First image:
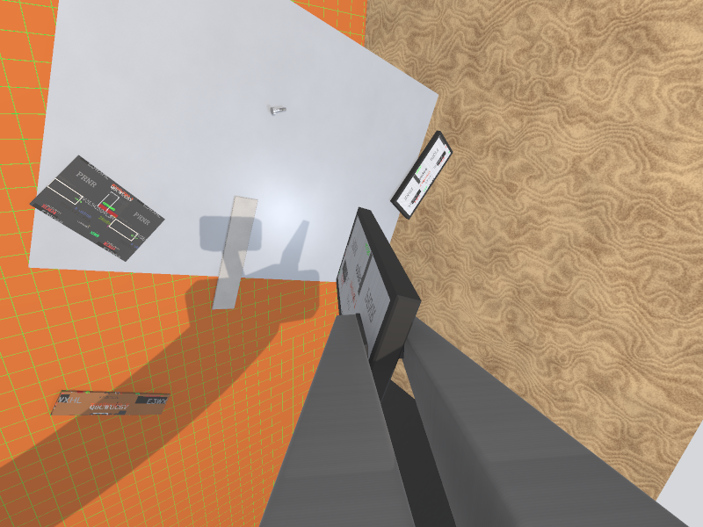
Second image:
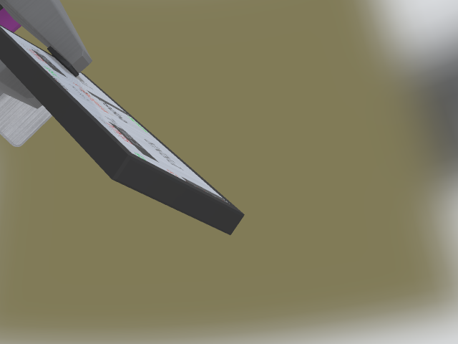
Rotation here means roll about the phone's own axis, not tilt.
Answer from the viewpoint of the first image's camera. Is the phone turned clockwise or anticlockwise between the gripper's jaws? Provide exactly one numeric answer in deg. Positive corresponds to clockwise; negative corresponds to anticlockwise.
17.5
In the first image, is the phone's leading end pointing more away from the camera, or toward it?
Away
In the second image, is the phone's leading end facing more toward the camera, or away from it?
Toward
